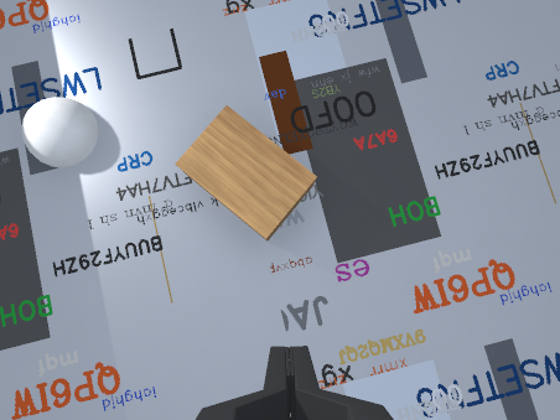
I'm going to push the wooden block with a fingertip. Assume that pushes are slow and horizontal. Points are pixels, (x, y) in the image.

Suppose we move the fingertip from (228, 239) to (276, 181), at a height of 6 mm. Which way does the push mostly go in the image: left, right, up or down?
up

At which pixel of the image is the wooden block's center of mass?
(247, 175)

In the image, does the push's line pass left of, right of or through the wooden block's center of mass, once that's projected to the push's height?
Right of it

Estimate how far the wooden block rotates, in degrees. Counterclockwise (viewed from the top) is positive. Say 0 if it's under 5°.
50
